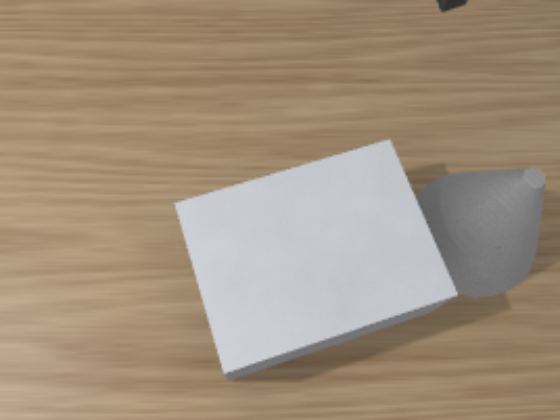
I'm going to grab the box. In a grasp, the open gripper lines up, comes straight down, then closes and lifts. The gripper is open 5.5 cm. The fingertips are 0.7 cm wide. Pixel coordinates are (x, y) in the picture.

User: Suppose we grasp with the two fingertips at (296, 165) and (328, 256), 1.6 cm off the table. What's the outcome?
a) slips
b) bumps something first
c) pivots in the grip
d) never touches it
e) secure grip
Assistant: b
